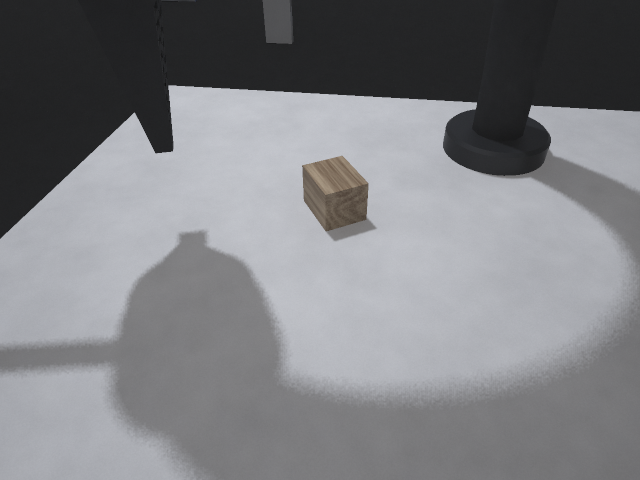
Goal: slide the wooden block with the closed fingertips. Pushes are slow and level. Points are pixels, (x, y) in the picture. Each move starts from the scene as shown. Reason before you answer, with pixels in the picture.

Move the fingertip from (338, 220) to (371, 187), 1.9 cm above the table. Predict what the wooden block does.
Center of mass: (334, 192)
Looking along the push, its line passes 2.2 cm right of the center of mass.
Pushing on the right turns it counterclockwise.
Answer: It slides, and turns counterclockwise by about 30° (seen from above).

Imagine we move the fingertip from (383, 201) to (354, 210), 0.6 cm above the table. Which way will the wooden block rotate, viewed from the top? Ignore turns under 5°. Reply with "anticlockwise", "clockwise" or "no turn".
Center of mass: (334, 192)
Looking along the push, its line passes 1.4 cm left of the center of mass.
Pushing on the left turns it clockwise.
Answer: clockwise
